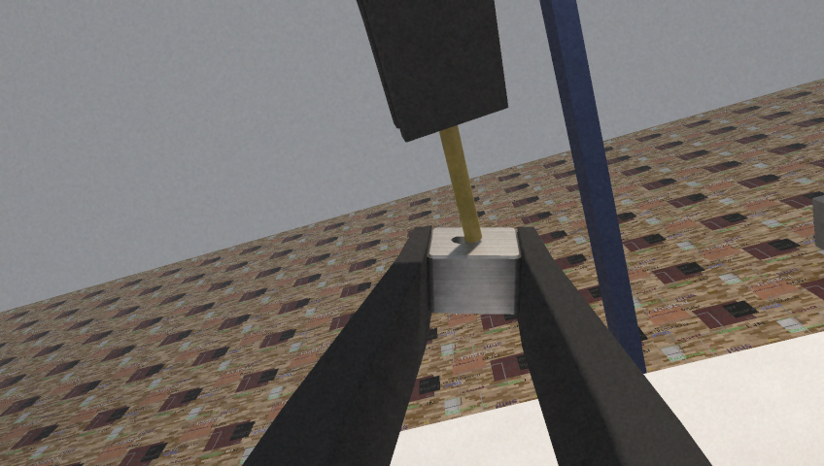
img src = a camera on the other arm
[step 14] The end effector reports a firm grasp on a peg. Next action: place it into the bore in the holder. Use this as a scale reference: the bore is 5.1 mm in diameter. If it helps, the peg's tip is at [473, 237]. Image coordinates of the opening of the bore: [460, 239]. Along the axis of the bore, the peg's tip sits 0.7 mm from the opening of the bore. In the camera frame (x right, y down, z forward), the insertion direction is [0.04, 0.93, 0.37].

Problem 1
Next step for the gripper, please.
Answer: Swing the peg's back end 10.8° right and 12.8° away from the camera, pivoting on its tip. Shift the peg 0.3 cm left. Then push it straight in.

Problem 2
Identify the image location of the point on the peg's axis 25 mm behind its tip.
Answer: [453, 152]

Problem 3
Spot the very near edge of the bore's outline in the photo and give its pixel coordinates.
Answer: [460, 243]

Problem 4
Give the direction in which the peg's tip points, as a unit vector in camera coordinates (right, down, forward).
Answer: [0.25, 0.81, 0.54]

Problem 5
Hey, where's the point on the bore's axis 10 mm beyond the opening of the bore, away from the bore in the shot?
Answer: [460, 203]

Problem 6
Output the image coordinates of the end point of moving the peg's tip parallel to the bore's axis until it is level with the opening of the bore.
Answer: [473, 240]
